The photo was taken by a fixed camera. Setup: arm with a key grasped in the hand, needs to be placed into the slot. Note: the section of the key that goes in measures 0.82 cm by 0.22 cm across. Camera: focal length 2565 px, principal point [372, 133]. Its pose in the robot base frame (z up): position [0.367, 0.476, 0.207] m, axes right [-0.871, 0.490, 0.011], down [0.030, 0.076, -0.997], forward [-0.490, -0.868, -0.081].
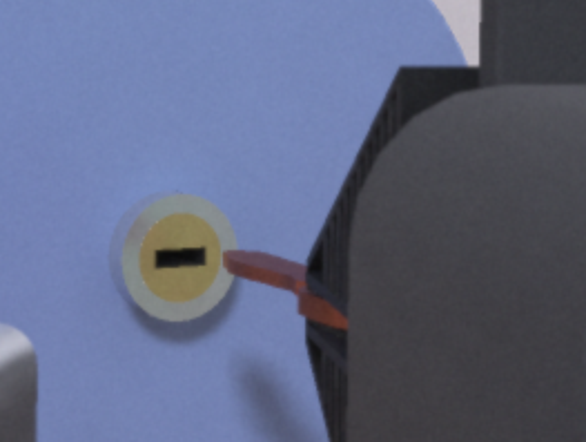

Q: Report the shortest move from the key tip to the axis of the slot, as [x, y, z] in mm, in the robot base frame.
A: [-0.4, 0.0, -2.2]
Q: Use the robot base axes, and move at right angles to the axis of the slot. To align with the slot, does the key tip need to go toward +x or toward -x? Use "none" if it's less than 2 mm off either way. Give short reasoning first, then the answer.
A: Move toward the bottom of the picture ≈ 2.0 mm, along [0.29, 0.00, -0.96]
Move away from the viewer ≈ 1.0 mm, along [-0.96, 0.00, -0.29]
x: 2.0 × 0.29 + 1.0 × -0.96 = -0.4 mm
=> none
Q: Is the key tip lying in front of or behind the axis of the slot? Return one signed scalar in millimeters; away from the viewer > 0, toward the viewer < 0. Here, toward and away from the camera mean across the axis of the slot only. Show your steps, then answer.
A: Leading end at [229, 257], slot at [180, 257]
Gap along the axis ≈ 18.3 mm
Pushed straight in, it lands at [178, 243]
Its miss has a component of 6.0 px toward the viewer
Scale that way ≈ 5.75 px/mm
Offset = 6.0 / 5.75 = 1.0 mm
=> -1.0
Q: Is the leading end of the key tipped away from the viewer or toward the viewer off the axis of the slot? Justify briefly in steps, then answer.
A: Leading end at [229, 257]
20 mm back along its center line: [294, 278]
If it were straight, that would be at [291, 274]
The difference has a component of 3.9 px away from the viewer
At about 6.11 px/mm, that's 3.9 / 6.11 = 0.6 mm
Its tail end leans asin(0.6 / 20) = 2° that way, so its leading end points toward the viewer
=> toward
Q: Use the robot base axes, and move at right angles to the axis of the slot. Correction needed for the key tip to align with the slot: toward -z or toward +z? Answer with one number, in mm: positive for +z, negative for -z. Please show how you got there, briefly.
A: Move toward the bottom of the picture ≈ 2.0 mm, along [0.29, 0.00, -0.96]
Move away from the viewer ≈ 1.0 mm, along [-0.96, 0.00, -0.29]
z: 2.0 × -0.96 + 1.0 × -0.29 = -2.2 mm
=> -2.2
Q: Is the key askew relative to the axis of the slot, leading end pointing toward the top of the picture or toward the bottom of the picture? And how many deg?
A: 1° up
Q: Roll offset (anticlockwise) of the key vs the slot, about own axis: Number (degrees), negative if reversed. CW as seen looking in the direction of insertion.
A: 0
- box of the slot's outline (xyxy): [154, 246, 206, 268]
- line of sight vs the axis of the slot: 26°
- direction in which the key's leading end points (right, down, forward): [-0.51, -0.11, 0.85]
